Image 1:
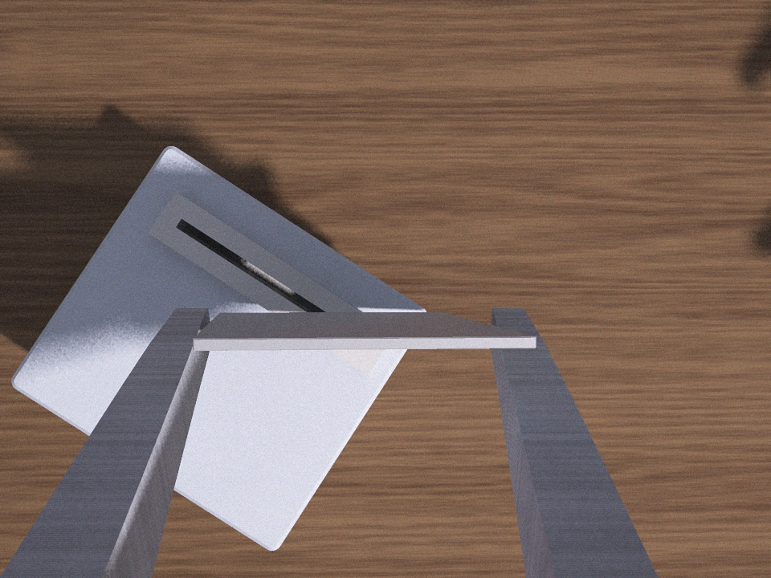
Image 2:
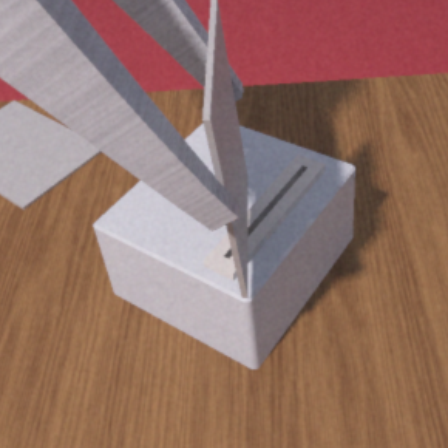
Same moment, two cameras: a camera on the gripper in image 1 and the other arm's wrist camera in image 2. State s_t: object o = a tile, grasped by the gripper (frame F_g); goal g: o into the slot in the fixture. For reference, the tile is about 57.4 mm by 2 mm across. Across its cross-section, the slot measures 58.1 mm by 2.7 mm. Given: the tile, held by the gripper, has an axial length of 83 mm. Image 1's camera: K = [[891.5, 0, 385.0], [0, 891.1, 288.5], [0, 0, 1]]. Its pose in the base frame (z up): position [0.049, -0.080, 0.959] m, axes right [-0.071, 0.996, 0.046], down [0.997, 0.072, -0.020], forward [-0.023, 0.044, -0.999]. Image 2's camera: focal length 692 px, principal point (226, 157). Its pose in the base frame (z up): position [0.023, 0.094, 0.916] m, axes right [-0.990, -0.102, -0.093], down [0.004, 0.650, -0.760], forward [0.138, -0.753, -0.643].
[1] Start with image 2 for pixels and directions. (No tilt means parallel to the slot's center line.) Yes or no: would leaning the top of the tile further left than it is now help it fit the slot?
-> no

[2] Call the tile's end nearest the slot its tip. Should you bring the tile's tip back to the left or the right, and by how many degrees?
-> The left, 3°

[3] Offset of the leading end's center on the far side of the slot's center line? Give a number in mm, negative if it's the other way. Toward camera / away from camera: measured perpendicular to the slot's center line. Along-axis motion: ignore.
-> -15

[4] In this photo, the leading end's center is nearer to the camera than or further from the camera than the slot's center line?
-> Nearer

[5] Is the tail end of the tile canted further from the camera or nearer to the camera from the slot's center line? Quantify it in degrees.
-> Nearer, 5°

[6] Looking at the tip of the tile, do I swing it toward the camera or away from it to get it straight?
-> Toward

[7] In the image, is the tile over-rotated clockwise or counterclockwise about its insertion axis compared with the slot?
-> counterclockwise

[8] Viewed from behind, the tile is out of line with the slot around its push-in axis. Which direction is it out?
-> Counterclockwise

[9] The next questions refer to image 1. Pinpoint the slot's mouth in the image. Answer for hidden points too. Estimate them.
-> (272, 283)

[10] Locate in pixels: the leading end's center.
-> (332, 316)

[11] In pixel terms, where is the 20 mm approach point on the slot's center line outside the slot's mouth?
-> (265, 281)

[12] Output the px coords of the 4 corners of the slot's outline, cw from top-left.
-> (181, 218), (367, 339), (362, 347), (175, 227)

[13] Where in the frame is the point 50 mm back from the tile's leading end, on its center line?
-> (350, 329)

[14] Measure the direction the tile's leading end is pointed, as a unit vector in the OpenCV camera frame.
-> [-0.13, -0.02, 0.99]

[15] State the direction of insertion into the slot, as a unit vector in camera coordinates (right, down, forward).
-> [-0.05, 0.02, 1.00]

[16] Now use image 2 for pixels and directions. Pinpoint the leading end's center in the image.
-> (245, 232)

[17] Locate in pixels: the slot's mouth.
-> (268, 209)

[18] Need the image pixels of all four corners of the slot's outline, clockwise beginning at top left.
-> (302, 165), (308, 167), (229, 259), (223, 256)

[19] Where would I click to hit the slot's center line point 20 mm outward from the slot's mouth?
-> (265, 171)

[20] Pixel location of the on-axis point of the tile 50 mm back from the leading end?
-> (226, 135)

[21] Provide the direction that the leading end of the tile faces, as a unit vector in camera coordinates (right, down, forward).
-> [0.14, 0.70, 0.70]

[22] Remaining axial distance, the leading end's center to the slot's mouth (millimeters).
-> 4 mm

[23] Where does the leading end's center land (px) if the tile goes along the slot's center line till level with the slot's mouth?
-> (246, 240)

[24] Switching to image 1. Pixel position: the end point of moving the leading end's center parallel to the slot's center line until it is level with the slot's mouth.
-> (332, 316)

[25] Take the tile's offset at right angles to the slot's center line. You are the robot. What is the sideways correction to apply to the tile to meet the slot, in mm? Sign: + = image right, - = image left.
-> -16 mm

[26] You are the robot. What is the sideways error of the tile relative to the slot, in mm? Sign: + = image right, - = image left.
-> +16 mm
